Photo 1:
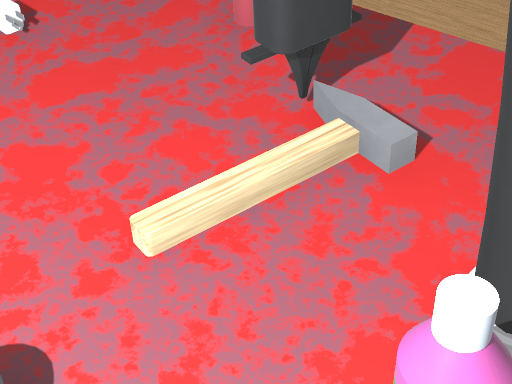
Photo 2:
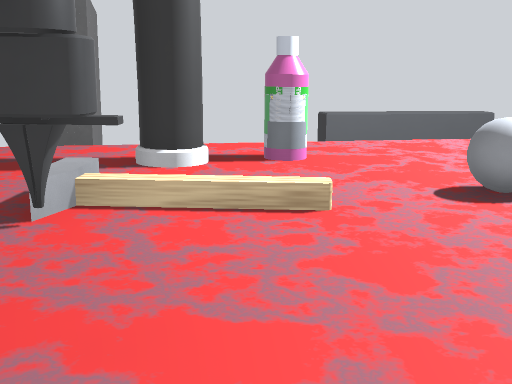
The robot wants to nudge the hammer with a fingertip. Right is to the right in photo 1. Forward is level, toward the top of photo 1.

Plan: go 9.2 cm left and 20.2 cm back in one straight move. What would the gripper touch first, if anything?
The hammer
